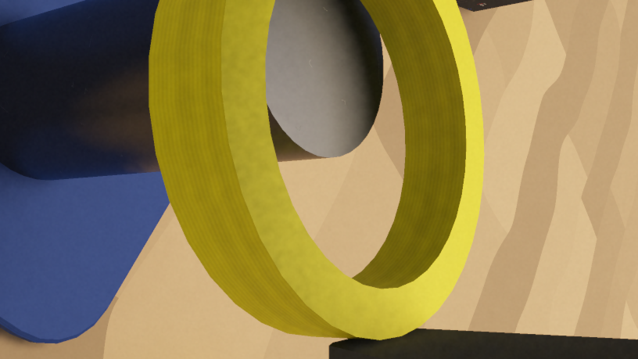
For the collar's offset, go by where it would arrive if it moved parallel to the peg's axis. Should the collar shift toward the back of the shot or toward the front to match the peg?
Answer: Toward the back

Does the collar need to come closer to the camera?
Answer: No.

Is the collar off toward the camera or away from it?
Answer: toward

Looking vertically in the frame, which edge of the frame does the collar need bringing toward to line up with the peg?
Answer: The top edge

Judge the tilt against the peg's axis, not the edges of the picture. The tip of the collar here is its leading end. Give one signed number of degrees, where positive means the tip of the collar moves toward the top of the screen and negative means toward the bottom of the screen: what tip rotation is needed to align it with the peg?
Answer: 1.8

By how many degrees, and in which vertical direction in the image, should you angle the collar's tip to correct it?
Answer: 1.8° up

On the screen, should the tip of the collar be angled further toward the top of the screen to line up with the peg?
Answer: Yes
